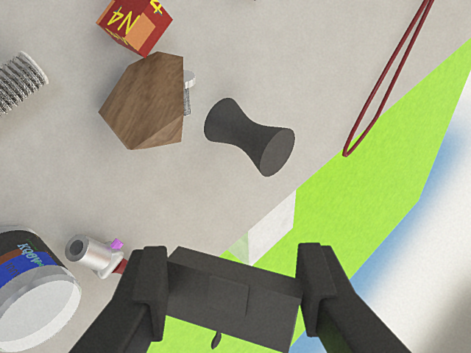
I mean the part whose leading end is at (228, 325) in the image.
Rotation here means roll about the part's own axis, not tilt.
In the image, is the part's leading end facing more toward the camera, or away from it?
away
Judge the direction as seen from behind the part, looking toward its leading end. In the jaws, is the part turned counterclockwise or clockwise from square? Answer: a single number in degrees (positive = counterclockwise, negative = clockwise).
-20
